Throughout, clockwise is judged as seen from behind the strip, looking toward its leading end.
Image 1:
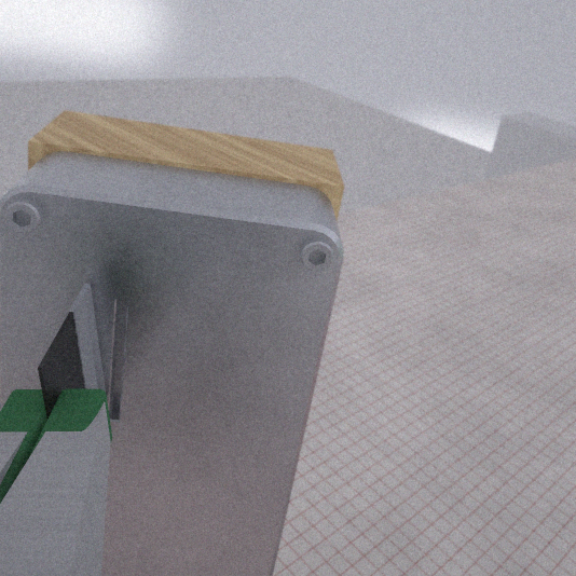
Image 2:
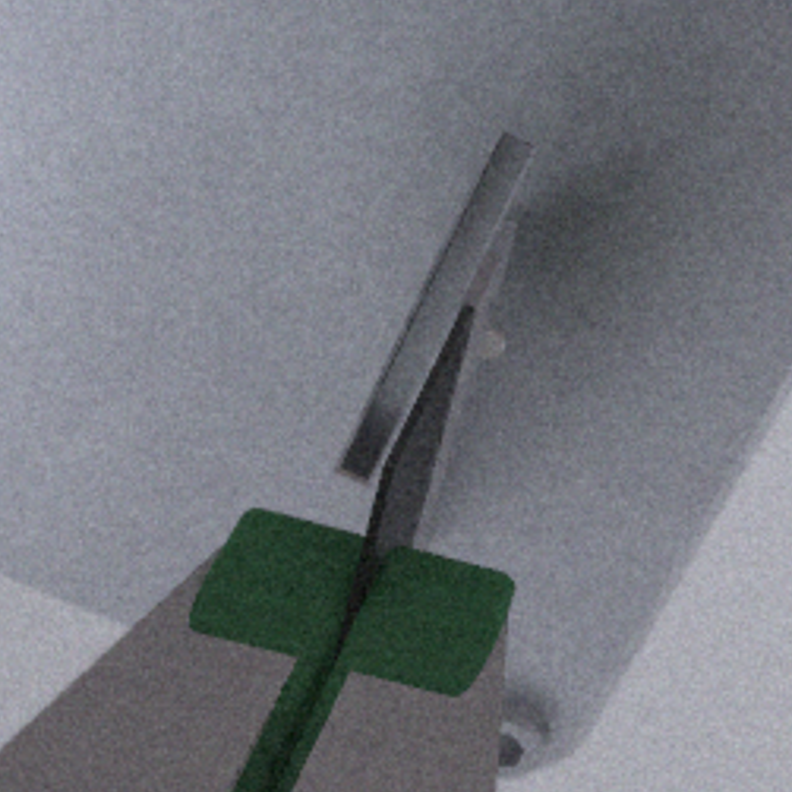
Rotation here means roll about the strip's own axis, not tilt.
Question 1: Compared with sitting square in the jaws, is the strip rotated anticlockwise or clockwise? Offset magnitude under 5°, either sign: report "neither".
neither
